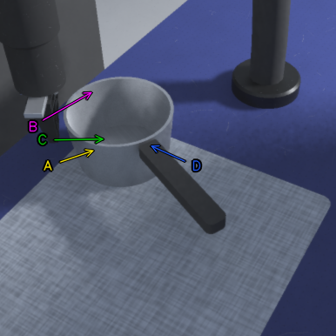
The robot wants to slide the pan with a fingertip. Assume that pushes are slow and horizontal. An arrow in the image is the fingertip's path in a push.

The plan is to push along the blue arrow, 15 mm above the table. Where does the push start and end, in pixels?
From [184, 161] to [151, 146]

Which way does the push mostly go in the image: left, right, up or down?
left

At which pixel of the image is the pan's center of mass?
[125, 141]

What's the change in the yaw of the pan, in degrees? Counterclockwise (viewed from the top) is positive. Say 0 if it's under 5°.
24
